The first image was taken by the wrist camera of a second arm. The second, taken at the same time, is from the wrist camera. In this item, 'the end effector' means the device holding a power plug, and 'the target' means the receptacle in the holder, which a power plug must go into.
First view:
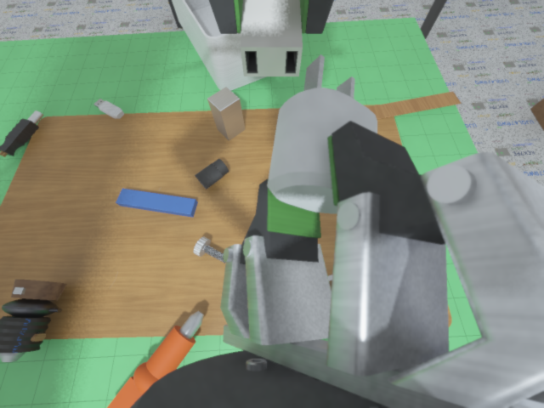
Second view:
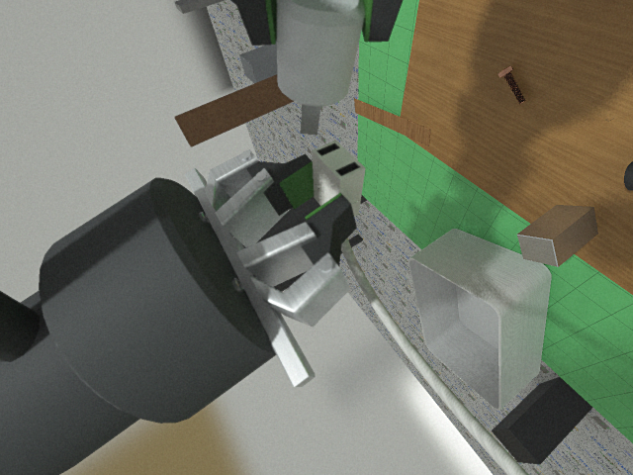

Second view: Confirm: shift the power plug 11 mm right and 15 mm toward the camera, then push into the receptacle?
Not yet. Swing the power plug's rear end 8° left and 5° away from the camera, pivoting on its tip. Twist it 32° counterclockwise, as seen from its rear end. Then make that move, and slide it straight in.
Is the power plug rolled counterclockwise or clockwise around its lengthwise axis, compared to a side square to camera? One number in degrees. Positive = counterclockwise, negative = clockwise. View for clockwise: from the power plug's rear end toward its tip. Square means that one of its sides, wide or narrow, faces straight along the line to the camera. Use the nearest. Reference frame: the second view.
3
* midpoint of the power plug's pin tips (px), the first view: (331, 72)
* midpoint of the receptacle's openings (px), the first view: (271, 62)
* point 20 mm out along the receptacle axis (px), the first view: (271, 113)
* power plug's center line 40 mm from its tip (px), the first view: (320, 194)
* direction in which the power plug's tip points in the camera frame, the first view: [0.14, -0.95, 0.29]
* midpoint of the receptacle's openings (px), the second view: (337, 158)
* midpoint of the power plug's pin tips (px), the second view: (308, 122)
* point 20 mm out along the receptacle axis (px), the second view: (340, 108)
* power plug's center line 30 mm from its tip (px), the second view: (317, 38)
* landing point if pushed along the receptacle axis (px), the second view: (309, 133)
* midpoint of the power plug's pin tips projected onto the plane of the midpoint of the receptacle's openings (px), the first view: (329, 59)
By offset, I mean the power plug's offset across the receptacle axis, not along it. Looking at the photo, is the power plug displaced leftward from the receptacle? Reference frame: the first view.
No
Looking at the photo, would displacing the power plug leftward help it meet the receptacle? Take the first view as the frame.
Yes
